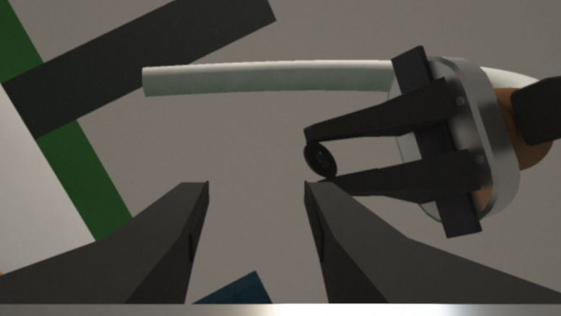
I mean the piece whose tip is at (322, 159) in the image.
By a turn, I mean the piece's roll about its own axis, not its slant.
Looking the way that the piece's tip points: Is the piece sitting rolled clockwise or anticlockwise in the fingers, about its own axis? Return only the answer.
clockwise
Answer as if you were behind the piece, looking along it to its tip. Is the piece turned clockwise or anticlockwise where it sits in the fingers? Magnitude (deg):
clockwise, 21 degrees
